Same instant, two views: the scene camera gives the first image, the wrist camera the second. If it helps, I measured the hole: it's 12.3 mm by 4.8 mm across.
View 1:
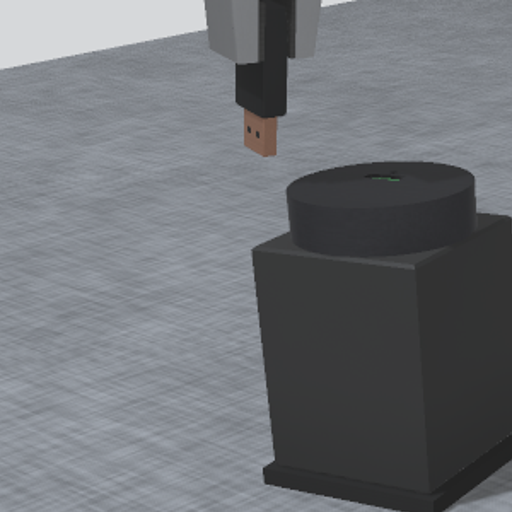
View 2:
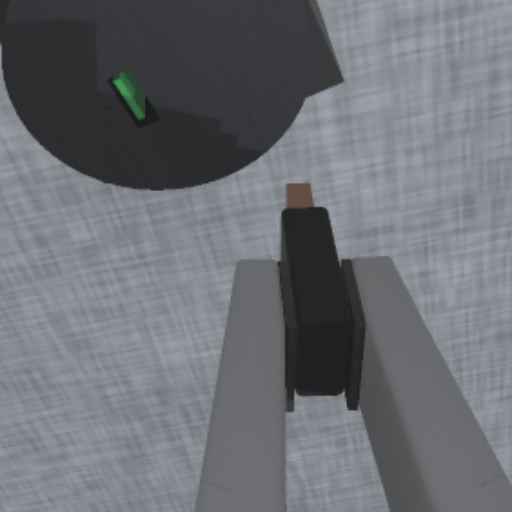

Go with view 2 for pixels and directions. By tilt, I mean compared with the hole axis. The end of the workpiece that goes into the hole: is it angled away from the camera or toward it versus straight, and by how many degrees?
Away from the camera, 8°
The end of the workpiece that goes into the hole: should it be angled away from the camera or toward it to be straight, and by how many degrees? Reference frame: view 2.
Toward the camera, 8°
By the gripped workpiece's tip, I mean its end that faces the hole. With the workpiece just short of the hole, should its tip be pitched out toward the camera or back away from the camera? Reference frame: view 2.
Out toward the camera
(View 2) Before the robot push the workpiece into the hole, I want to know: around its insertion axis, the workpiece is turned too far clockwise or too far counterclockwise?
Too far clockwise
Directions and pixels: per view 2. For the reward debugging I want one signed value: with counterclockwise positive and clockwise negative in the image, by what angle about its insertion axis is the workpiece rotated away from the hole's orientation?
-24°
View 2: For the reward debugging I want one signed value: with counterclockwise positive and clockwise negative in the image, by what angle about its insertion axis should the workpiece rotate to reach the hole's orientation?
24°
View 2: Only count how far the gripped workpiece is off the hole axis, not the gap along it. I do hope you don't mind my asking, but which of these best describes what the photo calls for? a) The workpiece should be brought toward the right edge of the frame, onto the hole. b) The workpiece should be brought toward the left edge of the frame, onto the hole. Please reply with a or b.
b
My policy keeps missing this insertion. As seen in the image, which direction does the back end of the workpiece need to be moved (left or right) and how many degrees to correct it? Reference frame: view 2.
Right, 3 degrees
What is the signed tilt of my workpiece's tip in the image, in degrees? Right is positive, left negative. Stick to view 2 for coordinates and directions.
3°
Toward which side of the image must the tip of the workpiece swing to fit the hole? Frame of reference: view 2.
Left
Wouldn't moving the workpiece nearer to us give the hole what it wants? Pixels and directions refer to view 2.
Yes
